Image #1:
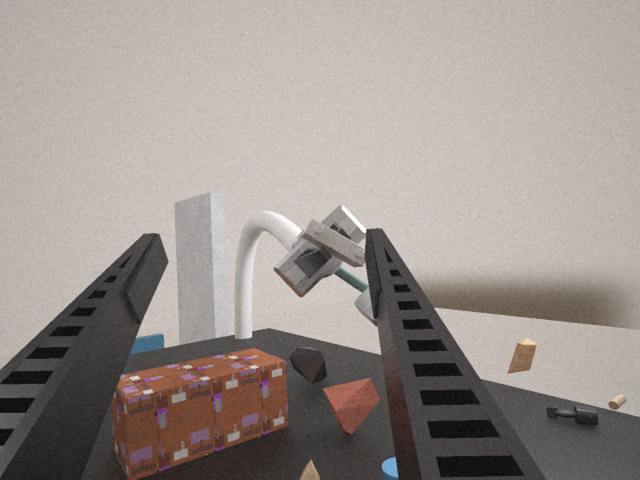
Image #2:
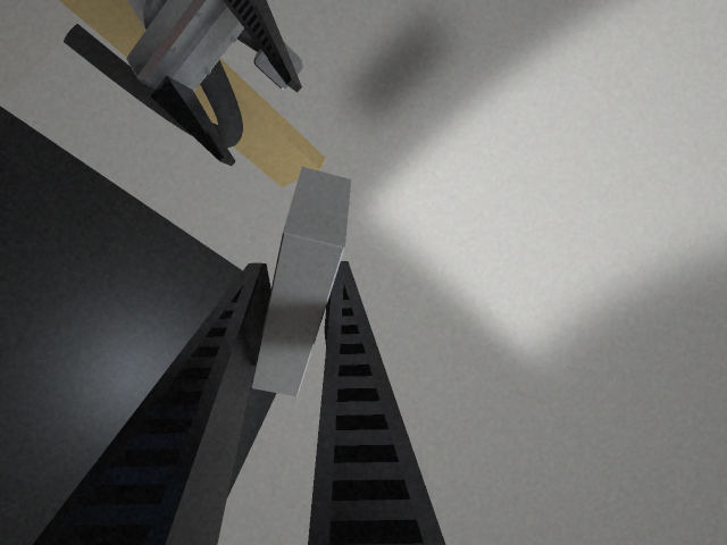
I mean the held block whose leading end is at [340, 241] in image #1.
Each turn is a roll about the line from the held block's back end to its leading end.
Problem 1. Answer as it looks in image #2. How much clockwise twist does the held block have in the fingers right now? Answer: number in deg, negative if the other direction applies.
17
